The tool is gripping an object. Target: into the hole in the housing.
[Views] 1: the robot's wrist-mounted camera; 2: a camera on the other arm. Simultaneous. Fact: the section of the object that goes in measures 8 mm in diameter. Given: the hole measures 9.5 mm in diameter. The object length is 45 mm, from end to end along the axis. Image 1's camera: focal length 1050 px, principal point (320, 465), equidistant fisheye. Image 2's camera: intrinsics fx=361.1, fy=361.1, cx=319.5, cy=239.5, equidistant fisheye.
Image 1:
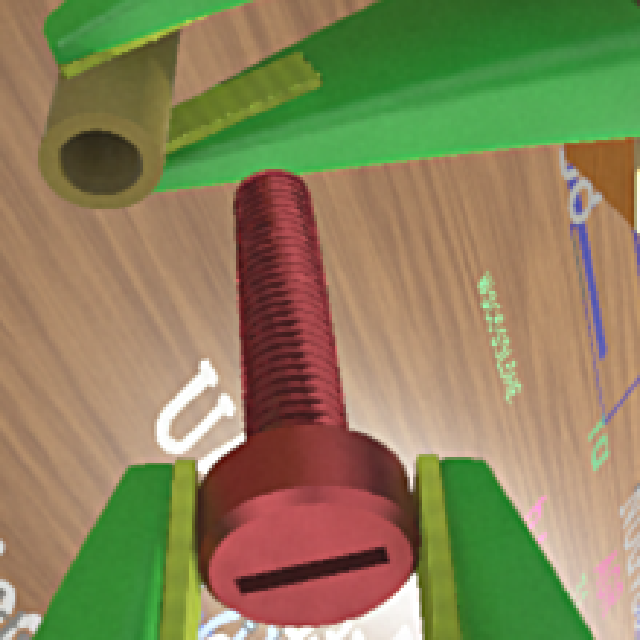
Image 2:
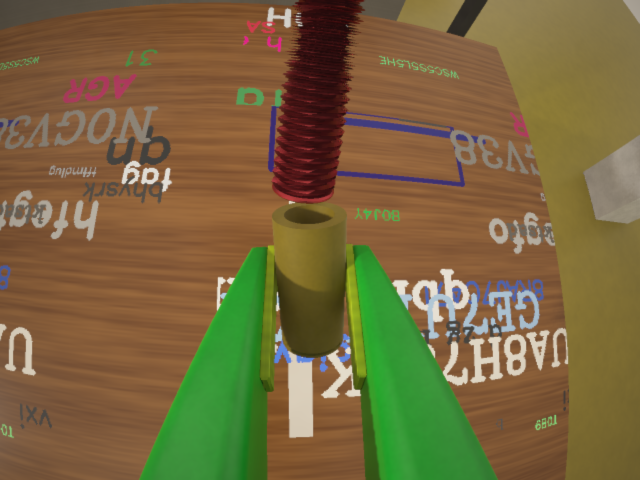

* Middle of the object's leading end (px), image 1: (272, 200)
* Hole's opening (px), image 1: (99, 163)
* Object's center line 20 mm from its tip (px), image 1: (285, 328)
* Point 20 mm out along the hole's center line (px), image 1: (75, 297)
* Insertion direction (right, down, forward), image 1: [-0.02, -0.83, 0.55]
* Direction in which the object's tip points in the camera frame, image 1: [-0.09, -0.73, 0.68]
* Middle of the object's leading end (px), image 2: (302, 190)
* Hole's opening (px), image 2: (309, 213)
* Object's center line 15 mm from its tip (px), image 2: (319, 69)
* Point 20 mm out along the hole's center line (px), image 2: (306, 104)
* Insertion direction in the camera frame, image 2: [0.01, 0.90, 0.44]
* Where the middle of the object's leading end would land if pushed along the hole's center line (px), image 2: (305, 266)
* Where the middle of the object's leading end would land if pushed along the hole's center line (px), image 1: (273, 132)
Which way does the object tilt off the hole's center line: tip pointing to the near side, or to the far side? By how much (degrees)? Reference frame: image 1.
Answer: 10 degrees to the far side
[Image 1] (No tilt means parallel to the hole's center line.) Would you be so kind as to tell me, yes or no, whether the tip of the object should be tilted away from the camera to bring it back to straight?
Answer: No
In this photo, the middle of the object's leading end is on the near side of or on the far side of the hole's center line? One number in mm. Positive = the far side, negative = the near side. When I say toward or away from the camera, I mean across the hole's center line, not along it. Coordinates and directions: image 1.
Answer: -6.5
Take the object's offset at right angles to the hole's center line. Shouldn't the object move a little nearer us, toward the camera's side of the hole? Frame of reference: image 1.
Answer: No
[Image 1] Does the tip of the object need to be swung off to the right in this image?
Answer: Yes.
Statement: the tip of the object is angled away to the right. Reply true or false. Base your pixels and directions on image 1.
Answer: false
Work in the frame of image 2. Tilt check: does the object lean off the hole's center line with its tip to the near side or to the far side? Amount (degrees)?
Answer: 6 degrees to the far side
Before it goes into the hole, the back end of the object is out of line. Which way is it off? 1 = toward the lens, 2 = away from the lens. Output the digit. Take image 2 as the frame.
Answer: 1
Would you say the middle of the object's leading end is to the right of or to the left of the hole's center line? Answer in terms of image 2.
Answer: Left
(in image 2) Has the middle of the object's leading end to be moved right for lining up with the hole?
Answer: Yes
